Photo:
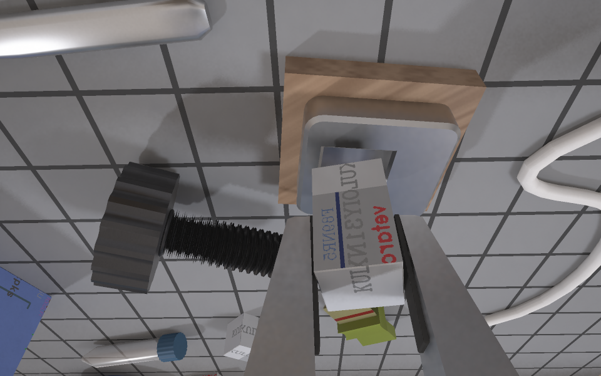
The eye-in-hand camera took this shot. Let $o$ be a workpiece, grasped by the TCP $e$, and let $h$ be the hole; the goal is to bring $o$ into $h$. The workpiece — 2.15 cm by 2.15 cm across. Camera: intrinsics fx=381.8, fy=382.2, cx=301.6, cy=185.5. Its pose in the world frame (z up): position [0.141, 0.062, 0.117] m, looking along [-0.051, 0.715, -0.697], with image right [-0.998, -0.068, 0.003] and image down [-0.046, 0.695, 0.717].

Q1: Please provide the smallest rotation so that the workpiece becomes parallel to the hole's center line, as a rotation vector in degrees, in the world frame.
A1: [0, 0, 0]
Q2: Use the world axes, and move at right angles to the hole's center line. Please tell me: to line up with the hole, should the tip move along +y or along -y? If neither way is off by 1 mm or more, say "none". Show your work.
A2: Move right ≈ 1.3 mm, along [-0.97, -0.25, 0.00]
Move to the far side ≈ 2.2 mm, along [-0.25, 0.97, 0.00]
y: 1.3 × -0.25 + 2.2 × 0.97 = 1.8 mm
=> +y
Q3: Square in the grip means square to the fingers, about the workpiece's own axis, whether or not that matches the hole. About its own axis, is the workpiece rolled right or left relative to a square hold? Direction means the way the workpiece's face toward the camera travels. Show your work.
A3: Across its tip, its midline runs from [317, 191] to [383, 181]
Square in the fingers, that would run from [317, 186] to [383, 186]
So it's rolled about 11° left
=> Left
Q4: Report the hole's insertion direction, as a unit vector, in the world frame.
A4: [0.00, 0.00, -1.00]
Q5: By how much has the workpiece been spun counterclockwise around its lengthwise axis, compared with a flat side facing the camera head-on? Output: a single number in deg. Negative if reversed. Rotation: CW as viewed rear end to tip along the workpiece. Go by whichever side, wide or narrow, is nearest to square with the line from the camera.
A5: 2
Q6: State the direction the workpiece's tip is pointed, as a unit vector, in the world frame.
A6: [-0.01, 0.00, -1.00]
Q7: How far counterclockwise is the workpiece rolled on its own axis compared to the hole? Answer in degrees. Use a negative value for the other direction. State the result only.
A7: 17
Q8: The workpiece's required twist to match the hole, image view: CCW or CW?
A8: CW
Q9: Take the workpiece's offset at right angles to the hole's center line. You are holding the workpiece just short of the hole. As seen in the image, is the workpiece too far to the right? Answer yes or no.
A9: No
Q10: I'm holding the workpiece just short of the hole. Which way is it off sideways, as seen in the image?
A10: Left.
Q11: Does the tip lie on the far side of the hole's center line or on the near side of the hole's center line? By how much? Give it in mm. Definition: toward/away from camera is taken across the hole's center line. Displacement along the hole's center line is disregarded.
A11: Near side, 2.2 mm
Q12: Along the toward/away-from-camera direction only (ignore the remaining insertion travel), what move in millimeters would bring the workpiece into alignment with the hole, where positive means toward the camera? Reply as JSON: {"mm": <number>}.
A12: {"mm": -2.2}
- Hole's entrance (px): [352, 176]
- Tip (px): [350, 186]
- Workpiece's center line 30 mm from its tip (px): [359, 265]
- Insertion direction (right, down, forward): [0.00, -0.72, 0.70]
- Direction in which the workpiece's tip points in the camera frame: [0.01, -0.72, 0.70]
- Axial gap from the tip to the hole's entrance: 6.9 mm
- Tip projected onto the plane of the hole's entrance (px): [348, 172]
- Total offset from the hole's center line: 2.5 mm
